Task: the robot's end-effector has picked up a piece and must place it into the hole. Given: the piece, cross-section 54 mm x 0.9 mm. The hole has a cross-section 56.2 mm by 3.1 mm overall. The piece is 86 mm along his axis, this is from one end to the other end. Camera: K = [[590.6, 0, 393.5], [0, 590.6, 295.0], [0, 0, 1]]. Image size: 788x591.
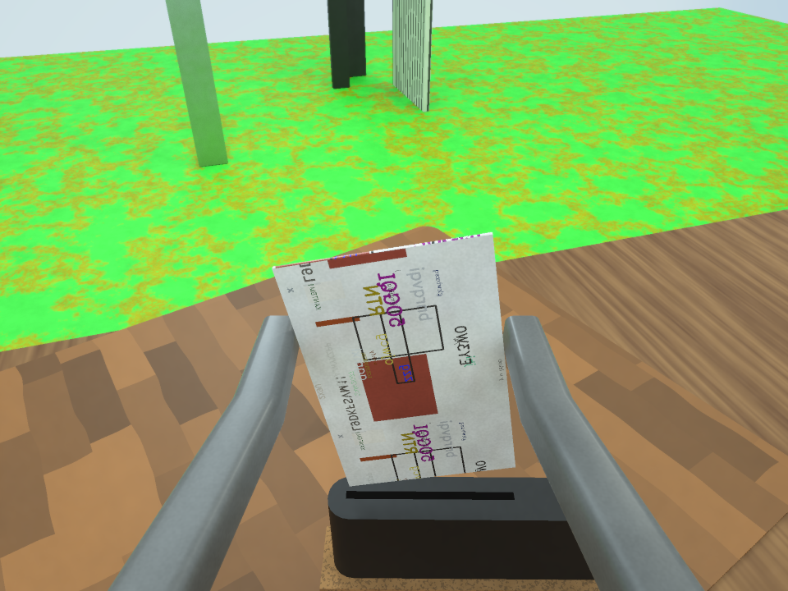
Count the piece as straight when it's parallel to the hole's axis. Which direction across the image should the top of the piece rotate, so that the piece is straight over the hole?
Right
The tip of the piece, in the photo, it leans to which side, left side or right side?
right
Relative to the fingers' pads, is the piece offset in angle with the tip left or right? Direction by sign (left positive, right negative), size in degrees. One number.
-10
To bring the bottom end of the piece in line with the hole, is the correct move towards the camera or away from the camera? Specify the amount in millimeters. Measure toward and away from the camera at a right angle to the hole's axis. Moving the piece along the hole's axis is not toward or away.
0 mm
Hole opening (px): x=430, y=495
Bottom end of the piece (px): x=431, y=476
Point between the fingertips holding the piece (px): x=401, y=331
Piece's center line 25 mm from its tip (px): x=419, y=423
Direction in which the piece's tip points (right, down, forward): [0.18, 0.80, 0.57]
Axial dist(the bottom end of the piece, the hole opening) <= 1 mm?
No
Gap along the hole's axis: 11 mm
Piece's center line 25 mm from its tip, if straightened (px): x=434, y=422
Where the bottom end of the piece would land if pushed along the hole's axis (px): x=430, y=496
